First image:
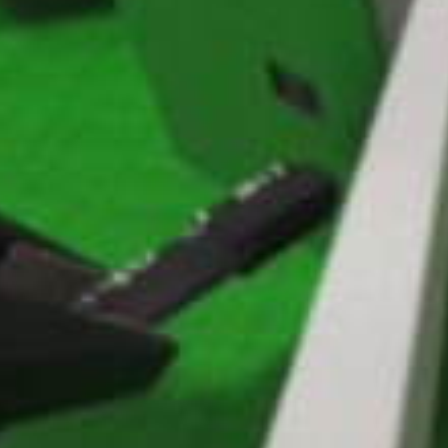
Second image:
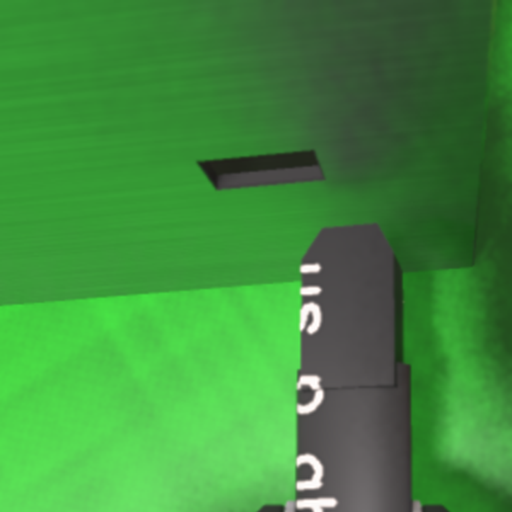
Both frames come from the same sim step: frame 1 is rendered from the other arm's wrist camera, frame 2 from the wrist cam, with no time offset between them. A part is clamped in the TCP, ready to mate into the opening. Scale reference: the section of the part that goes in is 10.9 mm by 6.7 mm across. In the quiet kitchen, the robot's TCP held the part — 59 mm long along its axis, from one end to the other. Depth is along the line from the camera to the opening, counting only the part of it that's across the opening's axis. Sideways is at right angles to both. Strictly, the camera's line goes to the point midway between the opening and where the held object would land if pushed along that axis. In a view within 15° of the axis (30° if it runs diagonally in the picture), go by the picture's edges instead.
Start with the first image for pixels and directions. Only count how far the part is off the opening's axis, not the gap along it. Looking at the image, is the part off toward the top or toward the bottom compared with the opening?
It's off toward the bottom of the image.
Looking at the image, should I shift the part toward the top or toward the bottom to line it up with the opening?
Shift it toward the top of the image.
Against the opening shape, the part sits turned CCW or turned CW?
CCW
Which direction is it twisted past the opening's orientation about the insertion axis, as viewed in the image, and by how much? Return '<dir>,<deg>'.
counterclockwise,6
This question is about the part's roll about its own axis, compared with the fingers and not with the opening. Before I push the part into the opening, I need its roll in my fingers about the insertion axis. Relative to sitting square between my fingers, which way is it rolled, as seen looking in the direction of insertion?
Counterclockwise
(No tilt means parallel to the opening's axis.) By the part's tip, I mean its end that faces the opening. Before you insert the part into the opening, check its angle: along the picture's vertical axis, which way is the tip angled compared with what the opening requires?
Down
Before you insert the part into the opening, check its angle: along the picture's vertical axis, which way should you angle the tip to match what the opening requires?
Up
